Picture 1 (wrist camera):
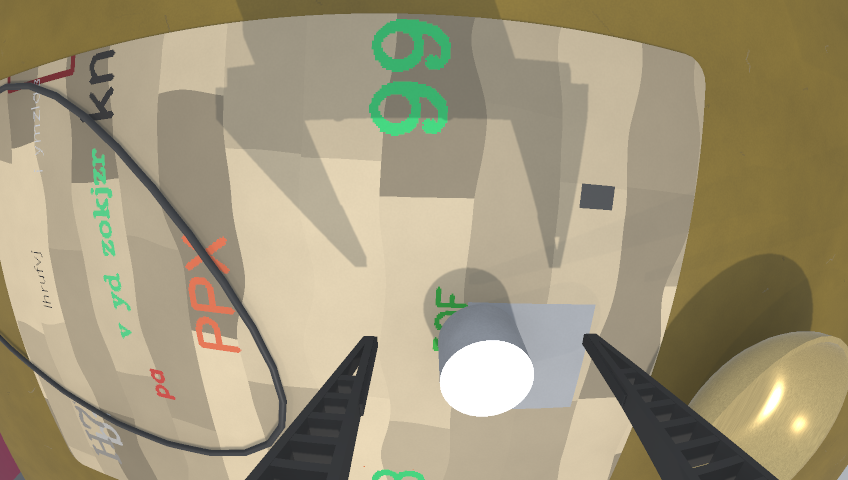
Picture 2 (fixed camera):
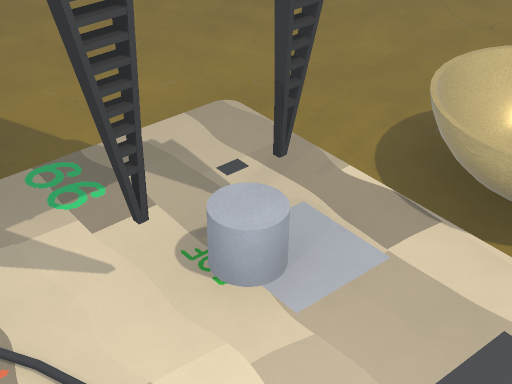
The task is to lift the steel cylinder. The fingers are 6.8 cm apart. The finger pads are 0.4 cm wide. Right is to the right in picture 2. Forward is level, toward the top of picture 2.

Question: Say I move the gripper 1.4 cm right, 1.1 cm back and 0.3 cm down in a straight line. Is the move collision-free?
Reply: Yes
